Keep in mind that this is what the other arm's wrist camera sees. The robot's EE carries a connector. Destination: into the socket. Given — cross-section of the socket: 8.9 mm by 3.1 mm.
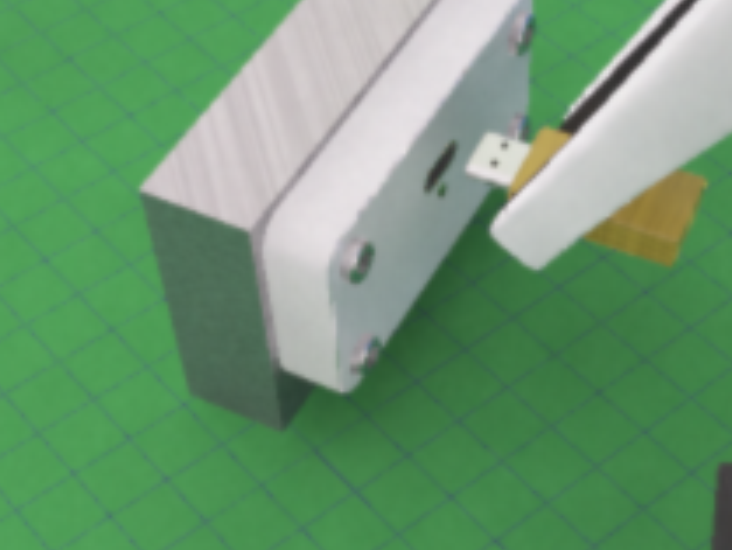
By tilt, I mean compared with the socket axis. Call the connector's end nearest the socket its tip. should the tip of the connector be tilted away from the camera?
yes
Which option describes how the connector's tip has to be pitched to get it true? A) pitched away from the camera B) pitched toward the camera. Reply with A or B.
A
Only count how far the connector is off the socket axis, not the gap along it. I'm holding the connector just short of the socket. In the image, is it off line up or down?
up
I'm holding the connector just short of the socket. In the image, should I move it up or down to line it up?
down
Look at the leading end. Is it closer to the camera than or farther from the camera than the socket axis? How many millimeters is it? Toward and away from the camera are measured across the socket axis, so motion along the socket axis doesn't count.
closer, 2 mm
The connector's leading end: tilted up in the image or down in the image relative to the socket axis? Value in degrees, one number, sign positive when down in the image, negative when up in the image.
1.1
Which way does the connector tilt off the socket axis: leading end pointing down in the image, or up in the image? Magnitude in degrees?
down, 1.1°
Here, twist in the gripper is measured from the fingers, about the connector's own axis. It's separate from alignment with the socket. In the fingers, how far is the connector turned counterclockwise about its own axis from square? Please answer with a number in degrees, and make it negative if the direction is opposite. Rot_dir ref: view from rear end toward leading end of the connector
-0.1
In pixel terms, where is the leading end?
[476, 153]
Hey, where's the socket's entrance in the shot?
[440, 166]
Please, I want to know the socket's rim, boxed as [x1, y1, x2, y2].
[425, 142, 454, 190]
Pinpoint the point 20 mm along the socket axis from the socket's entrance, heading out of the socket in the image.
[573, 212]
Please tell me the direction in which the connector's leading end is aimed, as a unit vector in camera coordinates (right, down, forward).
[-0.92, -0.34, 0.18]
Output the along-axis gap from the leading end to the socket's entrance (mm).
5 mm
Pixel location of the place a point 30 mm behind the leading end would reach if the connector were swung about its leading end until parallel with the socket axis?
[682, 225]
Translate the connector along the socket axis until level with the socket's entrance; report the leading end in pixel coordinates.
[443, 142]
